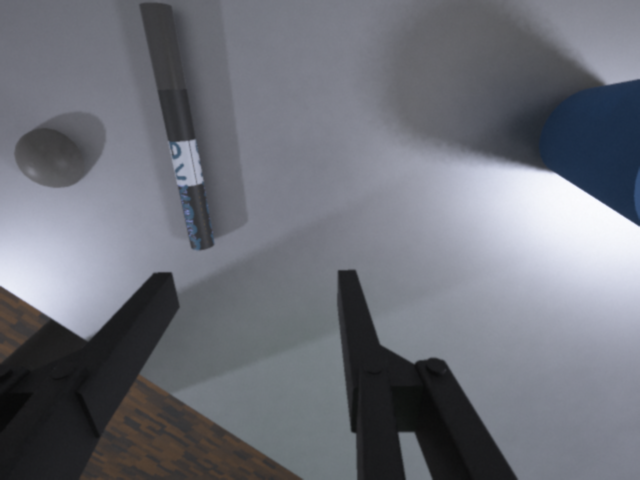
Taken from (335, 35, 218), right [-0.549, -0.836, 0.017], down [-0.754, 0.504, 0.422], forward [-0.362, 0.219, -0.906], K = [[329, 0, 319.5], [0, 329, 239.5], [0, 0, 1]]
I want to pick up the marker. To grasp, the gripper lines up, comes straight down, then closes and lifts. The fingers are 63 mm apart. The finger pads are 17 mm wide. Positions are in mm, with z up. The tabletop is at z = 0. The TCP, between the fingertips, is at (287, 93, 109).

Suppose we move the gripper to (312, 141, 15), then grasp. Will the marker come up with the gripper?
No

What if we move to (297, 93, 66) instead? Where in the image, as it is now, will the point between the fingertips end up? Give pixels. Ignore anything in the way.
(259, 227)

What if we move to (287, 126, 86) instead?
(209, 294)

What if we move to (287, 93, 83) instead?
(265, 258)

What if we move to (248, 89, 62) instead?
(319, 287)

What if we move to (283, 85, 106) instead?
(280, 282)

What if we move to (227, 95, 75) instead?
(331, 332)

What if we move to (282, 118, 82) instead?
(231, 289)

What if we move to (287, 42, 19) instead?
(347, 166)
